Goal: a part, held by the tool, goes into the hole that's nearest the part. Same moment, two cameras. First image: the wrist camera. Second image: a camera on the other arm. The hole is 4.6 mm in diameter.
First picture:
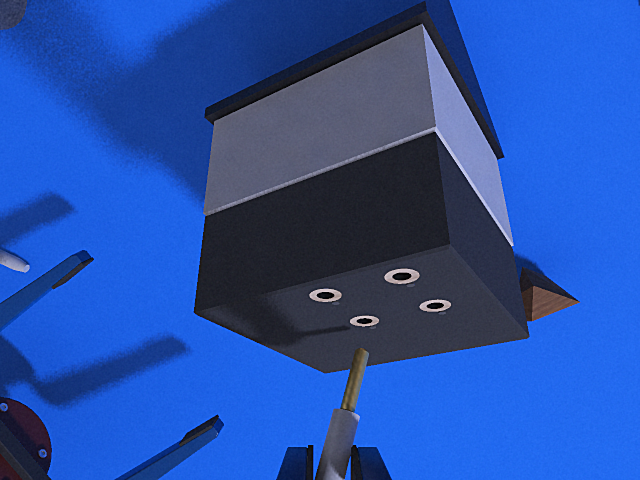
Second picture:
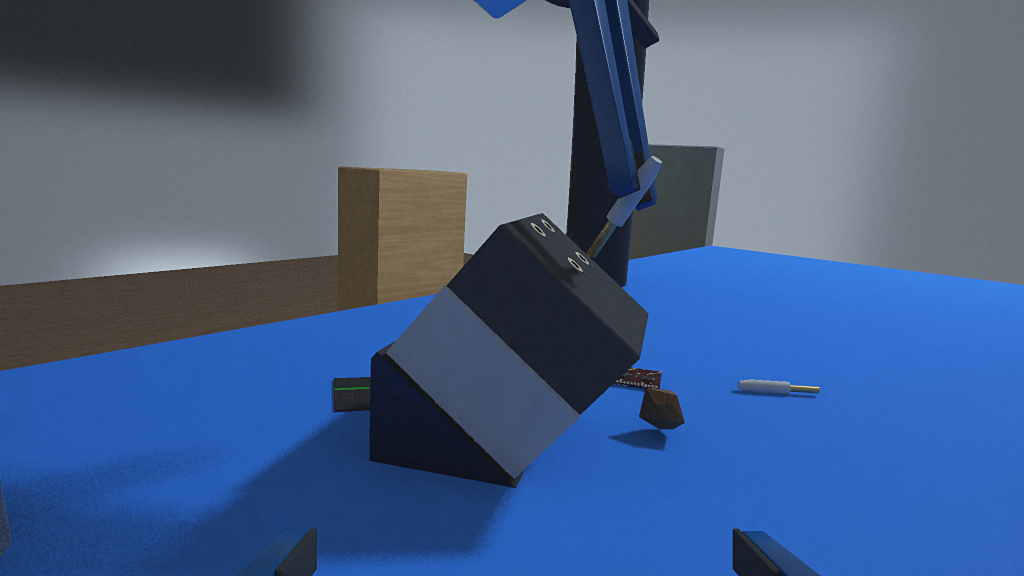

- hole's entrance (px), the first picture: (364, 320)
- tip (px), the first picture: (362, 350)
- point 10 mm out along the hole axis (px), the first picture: (365, 355)
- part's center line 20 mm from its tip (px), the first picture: (344, 420)
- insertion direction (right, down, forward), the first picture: [0.00, -0.87, 0.49]
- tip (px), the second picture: (590, 255)
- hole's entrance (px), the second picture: (575, 264)
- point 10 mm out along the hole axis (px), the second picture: (591, 247)
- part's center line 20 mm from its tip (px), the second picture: (617, 216)
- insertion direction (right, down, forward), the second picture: [-0.65, 0.70, 0.30]
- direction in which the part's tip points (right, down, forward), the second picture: [-0.46, 0.73, 0.51]
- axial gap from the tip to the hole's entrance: 8 mm
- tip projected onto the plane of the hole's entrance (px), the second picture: (577, 268)
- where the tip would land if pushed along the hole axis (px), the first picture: (361, 324)
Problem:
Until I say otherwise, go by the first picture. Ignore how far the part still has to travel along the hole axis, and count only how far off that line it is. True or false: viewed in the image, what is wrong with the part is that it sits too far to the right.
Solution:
False
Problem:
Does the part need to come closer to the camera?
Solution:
Yes.
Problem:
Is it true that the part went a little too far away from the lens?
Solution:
Yes
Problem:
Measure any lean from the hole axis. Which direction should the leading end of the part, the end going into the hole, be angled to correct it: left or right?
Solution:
left
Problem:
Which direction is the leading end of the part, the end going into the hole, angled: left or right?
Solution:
right
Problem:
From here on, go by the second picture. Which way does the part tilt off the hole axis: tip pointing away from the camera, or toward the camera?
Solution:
away
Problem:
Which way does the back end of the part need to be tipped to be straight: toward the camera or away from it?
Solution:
The back end needs to be tipped away from the camera.
